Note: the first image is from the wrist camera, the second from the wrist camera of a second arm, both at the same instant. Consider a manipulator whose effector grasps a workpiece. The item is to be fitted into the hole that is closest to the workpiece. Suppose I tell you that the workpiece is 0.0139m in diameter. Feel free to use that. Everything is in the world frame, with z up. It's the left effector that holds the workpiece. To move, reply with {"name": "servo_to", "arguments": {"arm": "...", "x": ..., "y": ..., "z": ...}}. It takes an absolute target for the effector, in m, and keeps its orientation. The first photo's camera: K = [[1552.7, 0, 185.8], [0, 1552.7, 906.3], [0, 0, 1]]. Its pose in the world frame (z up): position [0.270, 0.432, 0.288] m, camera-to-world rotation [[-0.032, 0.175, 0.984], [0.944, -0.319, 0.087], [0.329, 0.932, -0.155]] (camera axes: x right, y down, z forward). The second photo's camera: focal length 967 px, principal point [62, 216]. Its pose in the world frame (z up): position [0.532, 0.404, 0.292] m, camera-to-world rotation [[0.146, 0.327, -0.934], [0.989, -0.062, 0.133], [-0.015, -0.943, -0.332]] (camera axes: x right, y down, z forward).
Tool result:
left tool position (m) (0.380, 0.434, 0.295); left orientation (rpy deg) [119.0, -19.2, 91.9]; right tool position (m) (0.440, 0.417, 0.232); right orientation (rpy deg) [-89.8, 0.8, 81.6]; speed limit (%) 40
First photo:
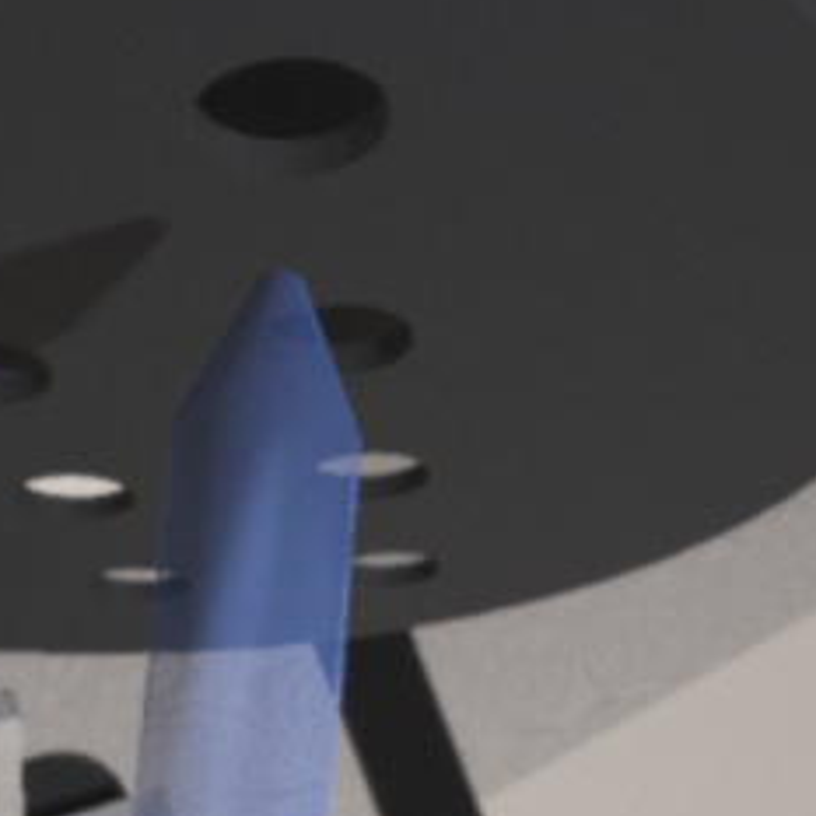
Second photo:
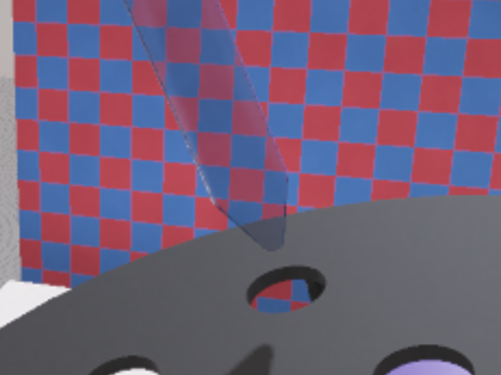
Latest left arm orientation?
[119.0, -19.2, 91.9]
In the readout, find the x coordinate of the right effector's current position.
0.440
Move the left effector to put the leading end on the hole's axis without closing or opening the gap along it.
{"name": "servo_to", "arguments": {"arm": "left", "x": 0.377, "y": 0.434, "z": 0.295}}
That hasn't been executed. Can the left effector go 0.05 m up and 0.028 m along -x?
{"name": "servo_to", "arguments": {"arm": "left", "x": 0.352, "y": 0.434, "z": 0.345}}
